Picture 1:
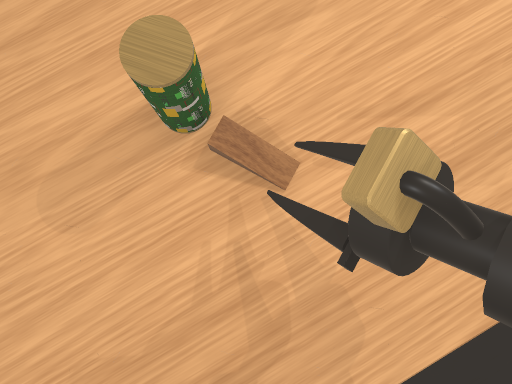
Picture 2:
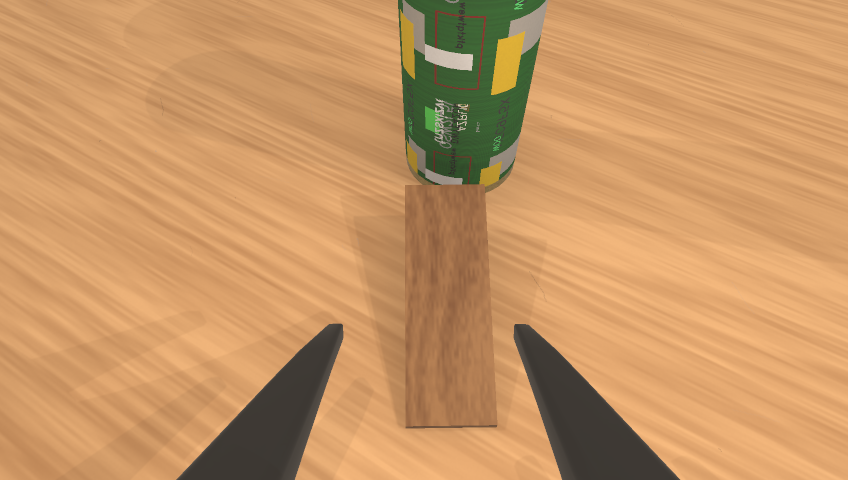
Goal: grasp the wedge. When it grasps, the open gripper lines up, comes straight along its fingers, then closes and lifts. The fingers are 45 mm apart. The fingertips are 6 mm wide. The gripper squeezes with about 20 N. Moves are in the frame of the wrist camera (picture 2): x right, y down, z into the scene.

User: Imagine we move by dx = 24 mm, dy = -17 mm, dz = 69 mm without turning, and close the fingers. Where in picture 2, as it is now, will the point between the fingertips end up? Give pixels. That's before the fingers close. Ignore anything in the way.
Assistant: (486, 258)

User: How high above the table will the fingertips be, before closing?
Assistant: 9 mm

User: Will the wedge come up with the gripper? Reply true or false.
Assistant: false
